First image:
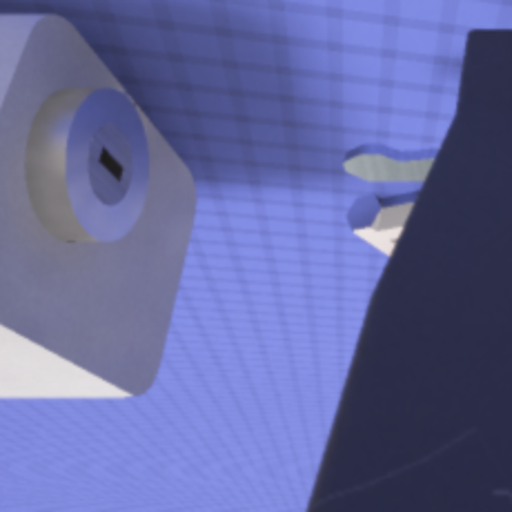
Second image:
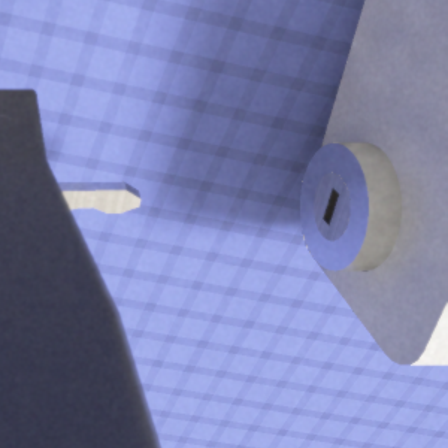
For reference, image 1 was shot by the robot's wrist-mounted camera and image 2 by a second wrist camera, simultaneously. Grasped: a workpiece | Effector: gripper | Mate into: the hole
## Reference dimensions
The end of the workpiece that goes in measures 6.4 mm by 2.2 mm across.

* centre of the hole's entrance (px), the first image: (111, 164)
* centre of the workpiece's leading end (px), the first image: (345, 161)
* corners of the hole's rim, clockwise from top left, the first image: (102, 146), (123, 168), (119, 182), (97, 161)
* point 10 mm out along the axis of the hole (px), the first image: (177, 164)
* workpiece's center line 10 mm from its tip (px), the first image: (411, 161)
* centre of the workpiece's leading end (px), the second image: (139, 198)
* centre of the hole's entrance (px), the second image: (331, 206)
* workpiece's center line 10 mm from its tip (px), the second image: (84, 199)
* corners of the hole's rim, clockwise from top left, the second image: (333, 187), (339, 194), (329, 226), (323, 218)
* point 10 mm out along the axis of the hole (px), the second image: (276, 207)
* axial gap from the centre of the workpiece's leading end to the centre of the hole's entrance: 35 mm
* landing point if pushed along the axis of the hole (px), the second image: (330, 197)
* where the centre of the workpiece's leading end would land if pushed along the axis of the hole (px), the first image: (117, 162)
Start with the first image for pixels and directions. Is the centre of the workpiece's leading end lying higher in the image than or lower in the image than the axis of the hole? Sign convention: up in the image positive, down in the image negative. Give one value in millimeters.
0
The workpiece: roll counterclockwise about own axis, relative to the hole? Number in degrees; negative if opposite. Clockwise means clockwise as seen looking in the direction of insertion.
-15
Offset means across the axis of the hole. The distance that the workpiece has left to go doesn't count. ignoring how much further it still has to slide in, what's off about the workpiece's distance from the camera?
it's too far
